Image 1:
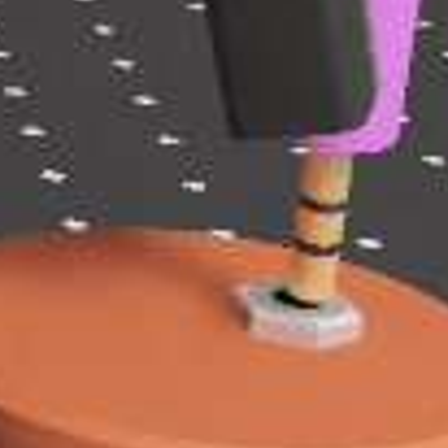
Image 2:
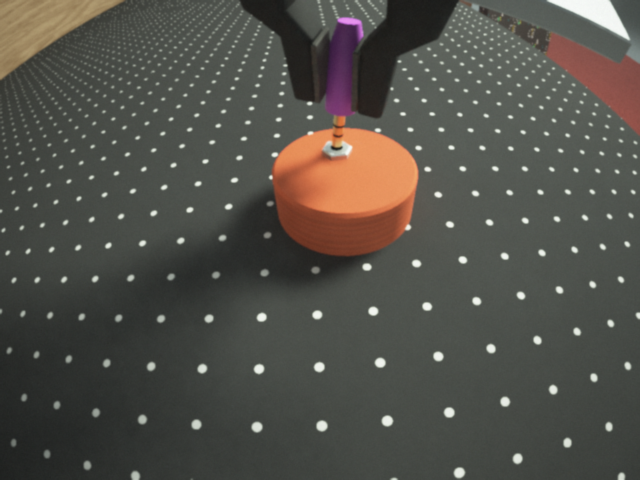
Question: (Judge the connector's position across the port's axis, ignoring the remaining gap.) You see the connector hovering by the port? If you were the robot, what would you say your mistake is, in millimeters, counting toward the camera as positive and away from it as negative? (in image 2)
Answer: -1 mm
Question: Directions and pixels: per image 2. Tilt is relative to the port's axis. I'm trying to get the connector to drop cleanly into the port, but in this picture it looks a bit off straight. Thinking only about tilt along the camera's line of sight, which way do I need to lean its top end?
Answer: Away from the camera
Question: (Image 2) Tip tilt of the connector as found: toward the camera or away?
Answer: As found, the tip is tilted 2° away from the camera.
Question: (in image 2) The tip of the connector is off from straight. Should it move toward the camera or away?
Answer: toward
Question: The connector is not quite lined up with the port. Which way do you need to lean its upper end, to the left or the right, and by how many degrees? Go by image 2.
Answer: To the left, 6°
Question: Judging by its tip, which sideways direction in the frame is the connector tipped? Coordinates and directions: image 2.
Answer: Left
